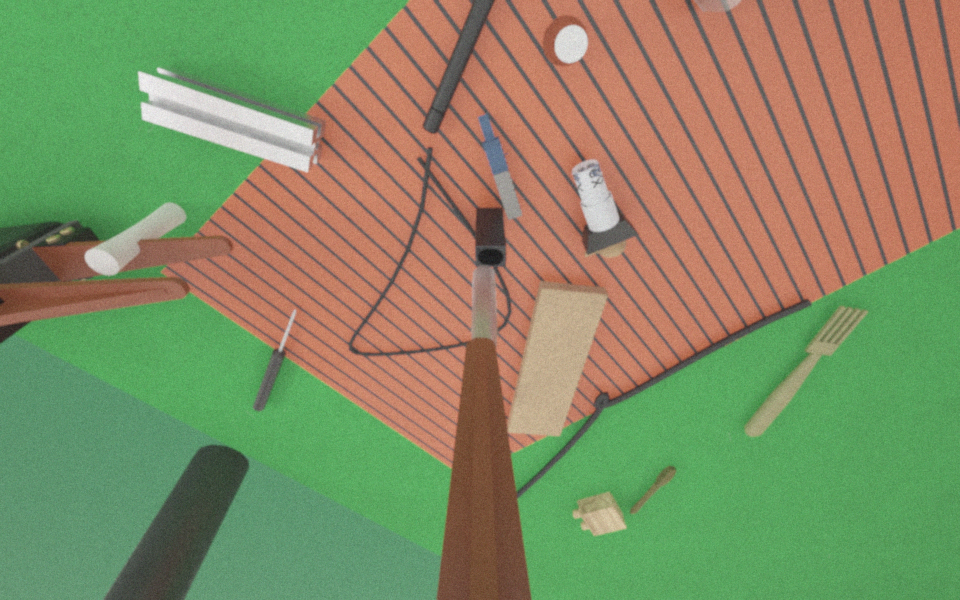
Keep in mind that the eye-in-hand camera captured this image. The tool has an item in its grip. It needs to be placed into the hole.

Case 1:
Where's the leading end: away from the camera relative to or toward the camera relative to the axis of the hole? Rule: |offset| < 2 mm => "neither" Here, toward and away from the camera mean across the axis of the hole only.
Away
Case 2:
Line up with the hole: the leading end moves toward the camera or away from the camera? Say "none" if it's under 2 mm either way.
Toward
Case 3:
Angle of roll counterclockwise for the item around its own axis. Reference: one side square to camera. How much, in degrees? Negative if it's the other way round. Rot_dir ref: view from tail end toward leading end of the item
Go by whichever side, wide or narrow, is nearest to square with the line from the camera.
6
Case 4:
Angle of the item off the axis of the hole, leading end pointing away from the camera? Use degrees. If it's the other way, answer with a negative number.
0
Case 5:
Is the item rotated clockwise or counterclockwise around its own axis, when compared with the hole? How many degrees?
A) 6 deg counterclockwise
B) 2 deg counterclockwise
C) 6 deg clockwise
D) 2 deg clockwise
A
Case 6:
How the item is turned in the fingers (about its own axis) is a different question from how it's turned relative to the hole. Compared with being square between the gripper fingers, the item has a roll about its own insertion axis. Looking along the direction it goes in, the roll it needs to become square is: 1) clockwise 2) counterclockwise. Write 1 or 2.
1
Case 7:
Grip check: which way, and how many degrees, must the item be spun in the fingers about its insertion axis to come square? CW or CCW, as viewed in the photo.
CW 6°
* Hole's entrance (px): [490, 257]
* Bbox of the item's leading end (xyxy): [477, 265, 490, 272]
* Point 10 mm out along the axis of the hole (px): [491, 268]
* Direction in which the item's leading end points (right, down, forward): [-0.01, -0.56, 0.83]
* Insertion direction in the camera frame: [-0.01, -0.56, 0.83]
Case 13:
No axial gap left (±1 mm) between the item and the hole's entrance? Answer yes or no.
No
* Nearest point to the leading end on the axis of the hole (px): [491, 264]
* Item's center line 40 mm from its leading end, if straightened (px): [484, 323]
